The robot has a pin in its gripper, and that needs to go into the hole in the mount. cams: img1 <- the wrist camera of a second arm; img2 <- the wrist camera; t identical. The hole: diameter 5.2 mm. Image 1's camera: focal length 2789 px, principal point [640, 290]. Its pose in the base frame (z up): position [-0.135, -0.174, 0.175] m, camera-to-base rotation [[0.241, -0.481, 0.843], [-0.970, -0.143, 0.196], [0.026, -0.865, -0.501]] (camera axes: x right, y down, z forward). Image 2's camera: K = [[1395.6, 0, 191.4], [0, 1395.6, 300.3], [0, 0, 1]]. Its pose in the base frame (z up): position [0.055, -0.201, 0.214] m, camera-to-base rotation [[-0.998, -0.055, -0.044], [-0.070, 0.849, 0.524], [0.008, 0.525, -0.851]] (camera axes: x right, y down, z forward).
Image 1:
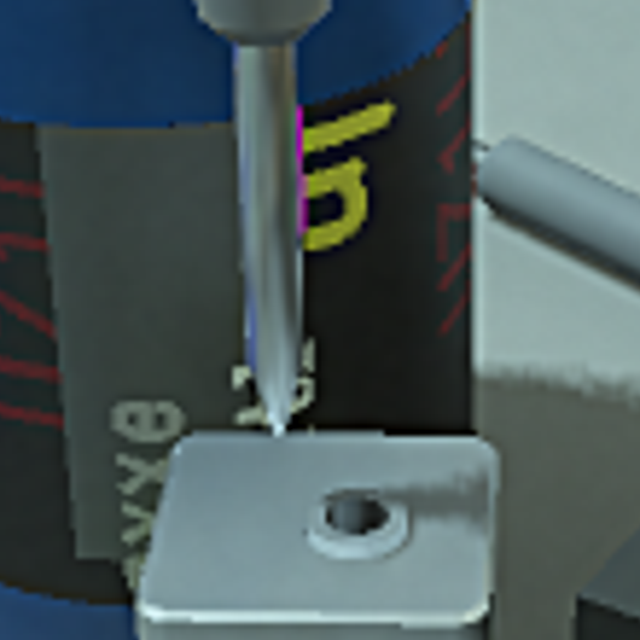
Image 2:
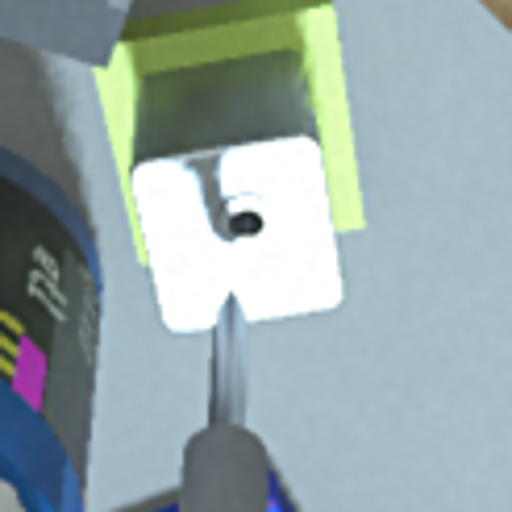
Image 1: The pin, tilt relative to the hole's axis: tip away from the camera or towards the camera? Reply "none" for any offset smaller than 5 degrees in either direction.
none
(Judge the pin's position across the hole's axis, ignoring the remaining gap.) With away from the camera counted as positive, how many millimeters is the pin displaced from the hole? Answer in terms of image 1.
4.1 mm
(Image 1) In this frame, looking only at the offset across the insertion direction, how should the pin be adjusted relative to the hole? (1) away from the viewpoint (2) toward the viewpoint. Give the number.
2
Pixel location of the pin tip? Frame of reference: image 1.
[278, 433]
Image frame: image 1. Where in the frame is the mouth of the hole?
[357, 516]
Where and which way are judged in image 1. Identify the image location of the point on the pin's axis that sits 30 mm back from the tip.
[265, 88]
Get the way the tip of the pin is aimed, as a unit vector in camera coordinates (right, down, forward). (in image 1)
[-0.03, 0.89, 0.45]
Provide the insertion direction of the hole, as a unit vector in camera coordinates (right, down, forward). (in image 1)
[-0.03, 0.87, 0.50]
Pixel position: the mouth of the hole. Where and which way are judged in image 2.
[247, 223]
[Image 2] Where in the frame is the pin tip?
[232, 288]
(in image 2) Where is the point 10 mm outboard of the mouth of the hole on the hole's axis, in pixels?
[250, 260]
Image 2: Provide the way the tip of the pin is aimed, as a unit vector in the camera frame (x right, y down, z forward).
[0.05, -0.53, 0.84]
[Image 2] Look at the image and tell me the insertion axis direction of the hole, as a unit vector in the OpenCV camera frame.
[-0.01, -0.53, 0.85]
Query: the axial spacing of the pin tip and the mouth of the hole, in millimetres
5.6 mm
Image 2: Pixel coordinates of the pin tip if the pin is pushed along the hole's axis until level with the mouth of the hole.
[230, 267]
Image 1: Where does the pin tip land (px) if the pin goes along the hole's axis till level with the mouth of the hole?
[281, 491]
